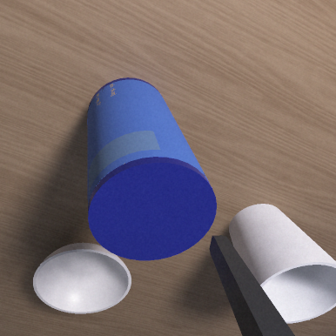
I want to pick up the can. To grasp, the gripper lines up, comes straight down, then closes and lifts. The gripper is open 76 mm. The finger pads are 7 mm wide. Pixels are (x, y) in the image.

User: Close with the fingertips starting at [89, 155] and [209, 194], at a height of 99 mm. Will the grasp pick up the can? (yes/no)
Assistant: yes
